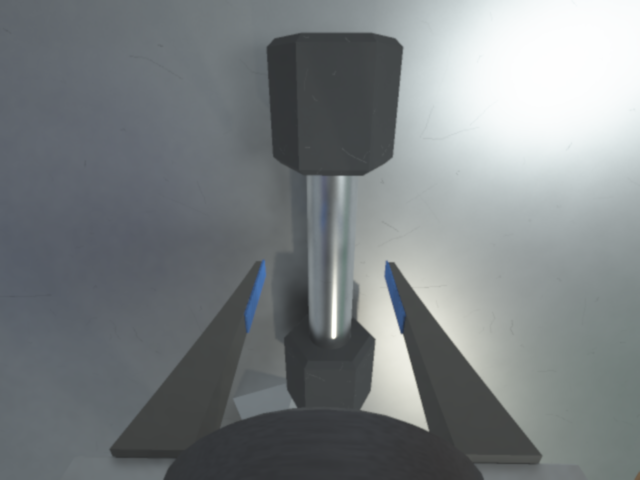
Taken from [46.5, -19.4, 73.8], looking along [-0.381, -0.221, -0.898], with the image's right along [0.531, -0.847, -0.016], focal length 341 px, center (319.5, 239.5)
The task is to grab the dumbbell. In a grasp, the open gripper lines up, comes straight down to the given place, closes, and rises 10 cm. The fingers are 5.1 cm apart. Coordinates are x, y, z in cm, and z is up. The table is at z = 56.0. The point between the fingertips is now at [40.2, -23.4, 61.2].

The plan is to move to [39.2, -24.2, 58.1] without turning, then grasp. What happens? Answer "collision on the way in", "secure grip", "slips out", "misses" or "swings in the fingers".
secure grip
